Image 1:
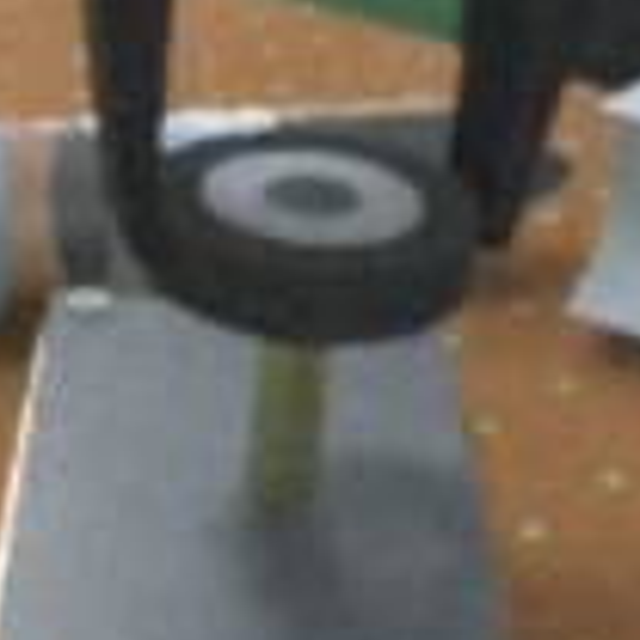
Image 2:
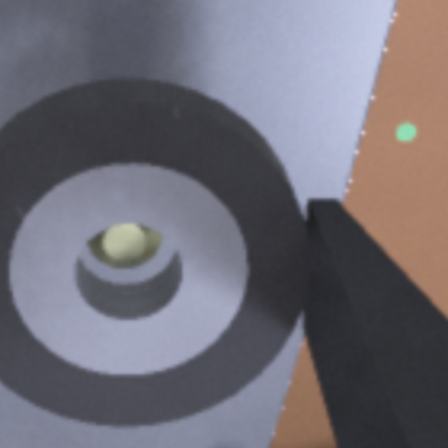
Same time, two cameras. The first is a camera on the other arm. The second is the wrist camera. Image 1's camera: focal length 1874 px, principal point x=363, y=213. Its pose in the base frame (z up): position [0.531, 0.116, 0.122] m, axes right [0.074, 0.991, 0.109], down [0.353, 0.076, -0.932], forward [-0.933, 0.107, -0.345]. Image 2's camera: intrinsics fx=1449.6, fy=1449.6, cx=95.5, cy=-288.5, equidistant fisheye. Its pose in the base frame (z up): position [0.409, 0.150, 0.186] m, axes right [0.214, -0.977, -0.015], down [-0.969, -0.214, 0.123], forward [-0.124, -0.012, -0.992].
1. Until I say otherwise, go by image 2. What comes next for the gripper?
It's lined up and straight, so guide it straight on.
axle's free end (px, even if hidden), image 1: x=304, y=267
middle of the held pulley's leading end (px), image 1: x=304, y=267
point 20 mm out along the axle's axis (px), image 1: x=323, y=106
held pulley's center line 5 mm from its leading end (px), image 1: x=308, y=228
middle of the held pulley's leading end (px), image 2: x=126, y=238
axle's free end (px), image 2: x=124, y=241
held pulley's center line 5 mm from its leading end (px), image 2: x=127, y=257
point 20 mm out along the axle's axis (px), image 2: x=128, y=322
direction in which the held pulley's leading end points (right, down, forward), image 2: [-0.01, -0.05, 1.00]
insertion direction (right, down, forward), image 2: [0.00, -0.05, 1.00]
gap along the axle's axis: 0.3 mm
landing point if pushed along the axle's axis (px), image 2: x=126, y=237
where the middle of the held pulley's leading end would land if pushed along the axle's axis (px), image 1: x=304, y=269
